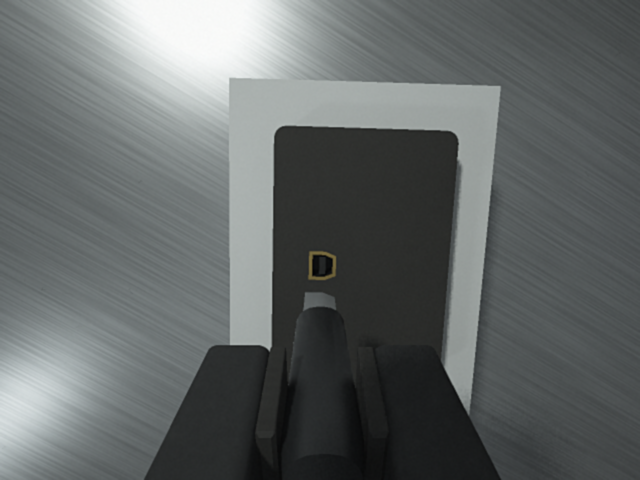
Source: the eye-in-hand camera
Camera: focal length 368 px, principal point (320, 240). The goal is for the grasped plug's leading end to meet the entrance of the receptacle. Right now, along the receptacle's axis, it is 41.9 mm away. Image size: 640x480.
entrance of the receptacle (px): (322, 265)
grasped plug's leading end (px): (319, 307)
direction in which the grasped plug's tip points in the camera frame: [-0.01, -0.20, 0.98]
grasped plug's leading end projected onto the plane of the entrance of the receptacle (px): (319, 270)
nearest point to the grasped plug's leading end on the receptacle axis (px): (323, 301)
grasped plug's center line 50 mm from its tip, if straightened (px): (319, 446)
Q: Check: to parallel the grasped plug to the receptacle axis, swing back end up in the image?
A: yes
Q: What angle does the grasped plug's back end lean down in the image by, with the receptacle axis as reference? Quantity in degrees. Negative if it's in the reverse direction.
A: 3
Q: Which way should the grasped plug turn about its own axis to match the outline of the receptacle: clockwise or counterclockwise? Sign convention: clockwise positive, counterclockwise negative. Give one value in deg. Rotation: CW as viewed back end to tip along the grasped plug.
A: 2
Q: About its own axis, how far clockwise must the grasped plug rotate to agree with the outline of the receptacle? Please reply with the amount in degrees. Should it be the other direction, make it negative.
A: 2
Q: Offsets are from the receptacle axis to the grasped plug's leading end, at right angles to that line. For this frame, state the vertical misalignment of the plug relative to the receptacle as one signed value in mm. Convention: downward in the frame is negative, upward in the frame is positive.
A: -2 mm
